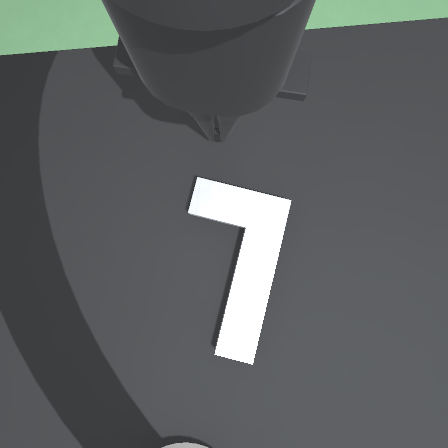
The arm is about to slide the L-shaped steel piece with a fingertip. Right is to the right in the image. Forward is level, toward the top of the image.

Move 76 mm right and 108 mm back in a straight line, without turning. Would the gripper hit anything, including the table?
Yes.
